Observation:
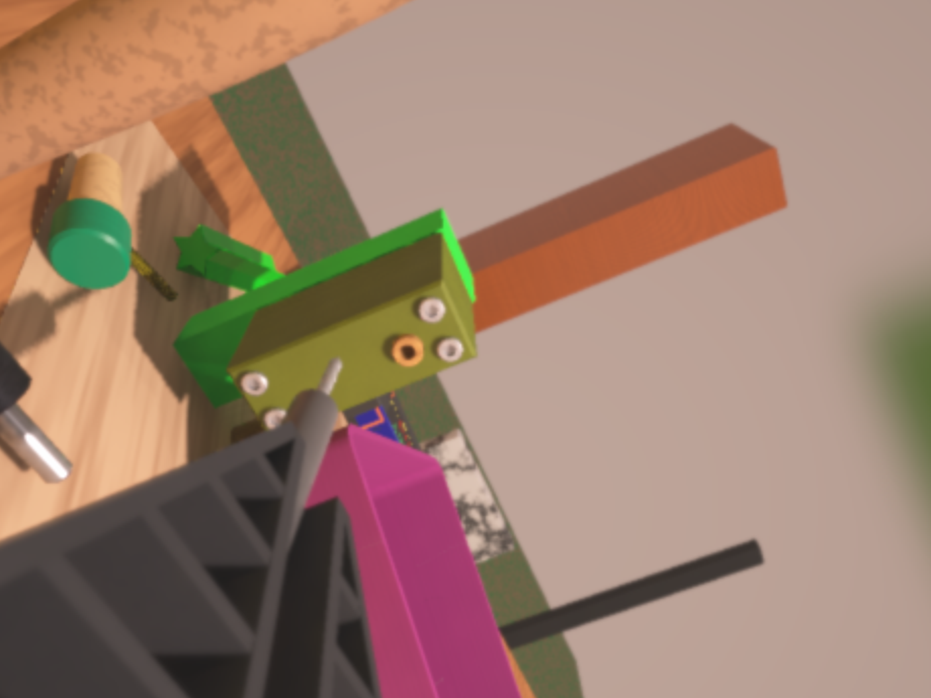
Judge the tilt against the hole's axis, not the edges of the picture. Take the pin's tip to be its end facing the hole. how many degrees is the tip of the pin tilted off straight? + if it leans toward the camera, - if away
-5°
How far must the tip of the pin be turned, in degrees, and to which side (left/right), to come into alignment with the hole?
3 degrees, left
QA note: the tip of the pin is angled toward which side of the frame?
Right
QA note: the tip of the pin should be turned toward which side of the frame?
Left
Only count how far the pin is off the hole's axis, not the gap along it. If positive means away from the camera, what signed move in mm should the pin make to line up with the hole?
+5.4 mm
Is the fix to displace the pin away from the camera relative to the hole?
Yes
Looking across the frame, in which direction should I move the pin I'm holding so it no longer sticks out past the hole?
To the right.
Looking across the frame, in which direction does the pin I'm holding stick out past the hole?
To the left.
